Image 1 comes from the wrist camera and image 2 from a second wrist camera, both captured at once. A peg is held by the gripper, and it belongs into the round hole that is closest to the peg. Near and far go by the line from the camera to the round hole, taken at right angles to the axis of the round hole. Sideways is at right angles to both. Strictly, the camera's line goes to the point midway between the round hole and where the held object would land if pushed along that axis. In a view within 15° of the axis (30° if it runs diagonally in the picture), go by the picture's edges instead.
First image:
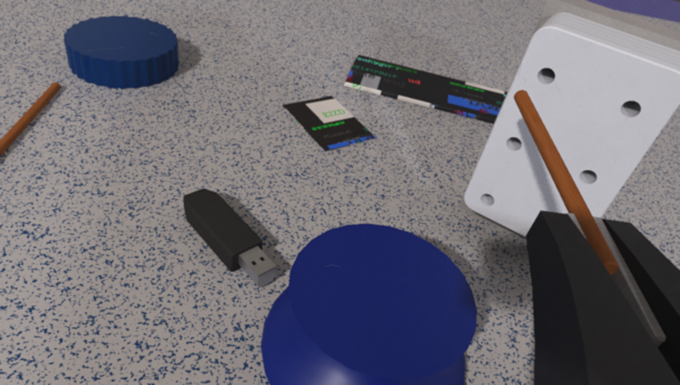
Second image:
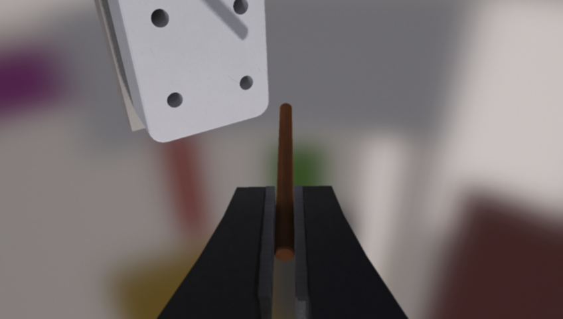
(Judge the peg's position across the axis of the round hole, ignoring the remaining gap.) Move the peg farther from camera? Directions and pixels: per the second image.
No
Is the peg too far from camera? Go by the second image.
Yes
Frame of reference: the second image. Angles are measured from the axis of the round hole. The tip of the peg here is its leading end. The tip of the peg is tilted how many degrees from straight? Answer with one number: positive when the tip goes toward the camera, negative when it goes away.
-24°
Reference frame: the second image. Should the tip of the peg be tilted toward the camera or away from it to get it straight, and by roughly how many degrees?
Toward the camera, 24°
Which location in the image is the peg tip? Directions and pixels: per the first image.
(520, 95)
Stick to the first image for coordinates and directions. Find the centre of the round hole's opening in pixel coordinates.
(546, 76)
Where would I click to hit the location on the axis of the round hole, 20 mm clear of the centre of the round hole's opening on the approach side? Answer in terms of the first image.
(530, 96)
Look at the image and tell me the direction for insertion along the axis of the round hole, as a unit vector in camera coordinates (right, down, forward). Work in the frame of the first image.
[0.52, -0.48, 0.70]
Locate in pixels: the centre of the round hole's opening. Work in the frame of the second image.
(246, 82)
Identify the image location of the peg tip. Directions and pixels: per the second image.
(285, 108)
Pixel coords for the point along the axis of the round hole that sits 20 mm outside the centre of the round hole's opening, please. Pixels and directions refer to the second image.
(273, 102)
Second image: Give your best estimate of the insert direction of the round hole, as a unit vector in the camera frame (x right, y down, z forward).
[-0.51, -0.47, 0.72]
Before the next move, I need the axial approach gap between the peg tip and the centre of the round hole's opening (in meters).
0.0242
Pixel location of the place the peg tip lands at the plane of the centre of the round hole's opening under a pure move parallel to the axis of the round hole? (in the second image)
(252, 83)
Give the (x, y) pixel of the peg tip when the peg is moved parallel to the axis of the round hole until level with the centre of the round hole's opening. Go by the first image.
(540, 70)
